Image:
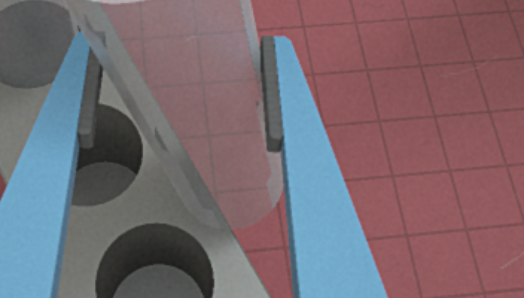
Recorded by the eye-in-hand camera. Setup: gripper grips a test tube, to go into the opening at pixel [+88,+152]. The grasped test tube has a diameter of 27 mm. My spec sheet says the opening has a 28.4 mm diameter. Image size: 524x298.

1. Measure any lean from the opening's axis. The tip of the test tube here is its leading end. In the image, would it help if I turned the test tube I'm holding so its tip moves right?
No
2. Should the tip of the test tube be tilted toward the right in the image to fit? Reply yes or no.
no
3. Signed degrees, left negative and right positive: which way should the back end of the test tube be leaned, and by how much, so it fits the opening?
+11°
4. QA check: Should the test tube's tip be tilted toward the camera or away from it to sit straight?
The tip should be tilted 2° away from the camera.
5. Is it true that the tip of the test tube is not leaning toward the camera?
No
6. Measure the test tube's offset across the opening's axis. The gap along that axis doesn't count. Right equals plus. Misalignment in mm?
36.3 mm
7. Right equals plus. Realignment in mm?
-36.3 mm
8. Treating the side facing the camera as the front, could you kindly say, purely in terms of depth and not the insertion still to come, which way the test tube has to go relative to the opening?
Toward the back
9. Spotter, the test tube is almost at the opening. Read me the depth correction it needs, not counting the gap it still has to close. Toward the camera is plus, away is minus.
-9.8 mm
